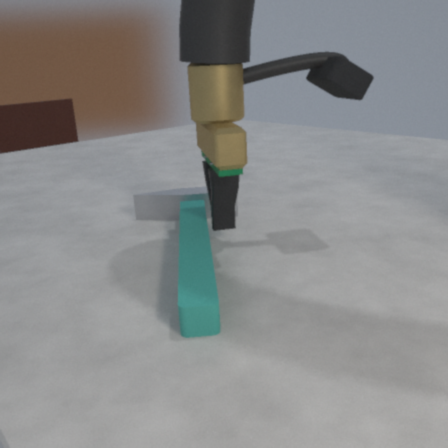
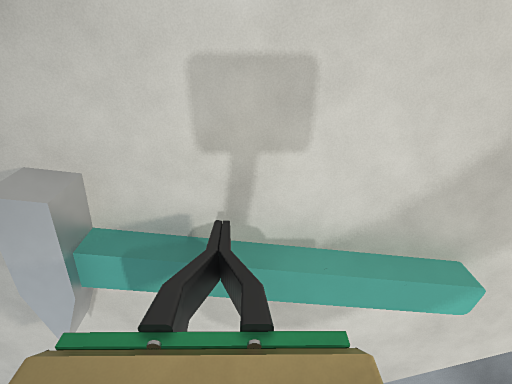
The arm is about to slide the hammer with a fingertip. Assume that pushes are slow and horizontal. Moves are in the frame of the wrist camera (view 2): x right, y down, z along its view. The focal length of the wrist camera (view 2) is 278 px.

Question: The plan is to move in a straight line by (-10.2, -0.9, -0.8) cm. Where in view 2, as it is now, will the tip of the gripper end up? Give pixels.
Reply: (36, 221)

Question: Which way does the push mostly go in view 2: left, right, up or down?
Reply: left

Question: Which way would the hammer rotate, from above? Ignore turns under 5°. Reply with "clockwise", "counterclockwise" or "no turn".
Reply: counterclockwise
